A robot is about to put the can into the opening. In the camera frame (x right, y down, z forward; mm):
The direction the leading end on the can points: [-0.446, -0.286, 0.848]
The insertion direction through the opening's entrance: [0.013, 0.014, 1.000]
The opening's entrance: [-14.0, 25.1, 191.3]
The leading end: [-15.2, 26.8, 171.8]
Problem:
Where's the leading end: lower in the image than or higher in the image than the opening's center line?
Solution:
Lower
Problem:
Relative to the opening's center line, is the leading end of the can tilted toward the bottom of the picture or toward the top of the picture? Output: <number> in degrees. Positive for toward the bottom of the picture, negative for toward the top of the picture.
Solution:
-17
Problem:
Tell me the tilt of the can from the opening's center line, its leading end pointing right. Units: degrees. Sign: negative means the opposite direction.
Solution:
-27
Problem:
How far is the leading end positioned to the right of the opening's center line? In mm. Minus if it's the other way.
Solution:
-1.0
